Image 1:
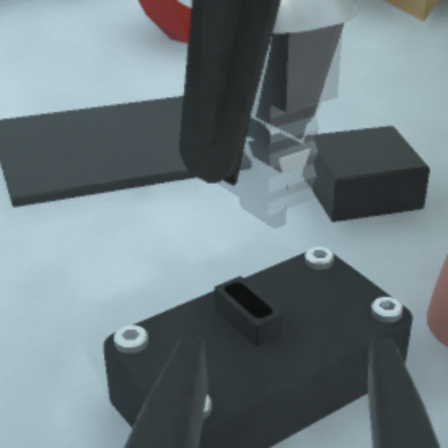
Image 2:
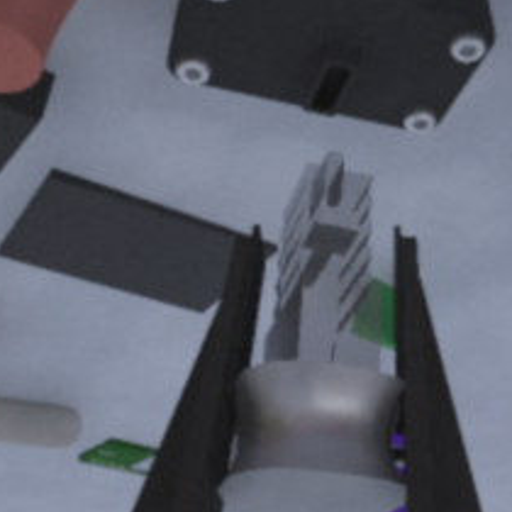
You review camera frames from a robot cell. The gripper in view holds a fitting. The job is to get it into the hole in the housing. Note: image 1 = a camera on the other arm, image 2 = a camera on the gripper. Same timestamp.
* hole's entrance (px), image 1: [248, 299]
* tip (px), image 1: [262, 215]
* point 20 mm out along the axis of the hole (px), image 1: [249, 219]
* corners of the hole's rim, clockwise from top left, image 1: [221, 287], [239, 280], [276, 312], [257, 320]
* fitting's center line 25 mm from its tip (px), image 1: [264, 91]
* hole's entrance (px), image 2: [330, 89]
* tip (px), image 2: [327, 169]
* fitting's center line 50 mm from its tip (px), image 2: [309, 471]
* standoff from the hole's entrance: 21.8 mm
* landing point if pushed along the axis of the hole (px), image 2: [327, 79]
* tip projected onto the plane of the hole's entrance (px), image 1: [260, 303]
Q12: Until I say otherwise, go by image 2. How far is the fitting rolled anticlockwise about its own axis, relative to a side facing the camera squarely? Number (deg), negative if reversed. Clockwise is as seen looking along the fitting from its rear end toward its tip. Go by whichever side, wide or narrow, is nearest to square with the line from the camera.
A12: -14
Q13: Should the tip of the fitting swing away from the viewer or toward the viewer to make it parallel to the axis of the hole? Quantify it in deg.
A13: away, 2°
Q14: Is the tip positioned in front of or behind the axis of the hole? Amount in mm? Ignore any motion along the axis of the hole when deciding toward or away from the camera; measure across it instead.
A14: in front, 2.7 mm
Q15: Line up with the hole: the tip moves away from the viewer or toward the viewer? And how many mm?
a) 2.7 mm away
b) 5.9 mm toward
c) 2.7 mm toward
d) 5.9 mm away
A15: a
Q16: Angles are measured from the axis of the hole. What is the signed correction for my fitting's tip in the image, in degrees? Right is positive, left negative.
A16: -3°
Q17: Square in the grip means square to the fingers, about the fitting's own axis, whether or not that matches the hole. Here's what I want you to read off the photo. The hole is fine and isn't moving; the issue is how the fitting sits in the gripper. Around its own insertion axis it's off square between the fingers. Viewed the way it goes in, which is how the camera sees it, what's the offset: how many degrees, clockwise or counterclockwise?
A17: 20 degrees clockwise
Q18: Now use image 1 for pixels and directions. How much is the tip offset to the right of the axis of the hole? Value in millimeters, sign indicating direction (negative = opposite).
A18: 2.5
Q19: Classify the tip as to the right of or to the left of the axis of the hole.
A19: right
